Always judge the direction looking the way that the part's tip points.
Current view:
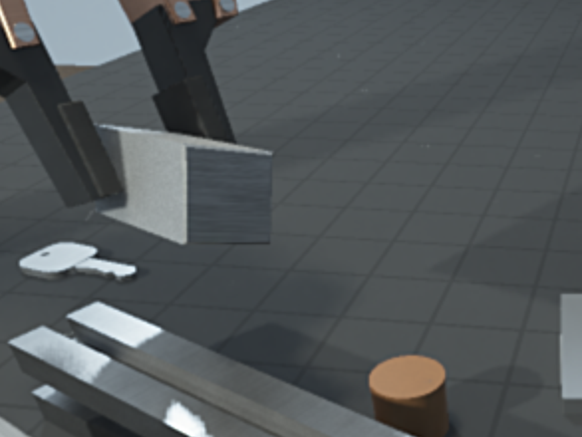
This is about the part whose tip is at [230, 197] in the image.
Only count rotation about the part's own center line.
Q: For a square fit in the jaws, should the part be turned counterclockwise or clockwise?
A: clockwise
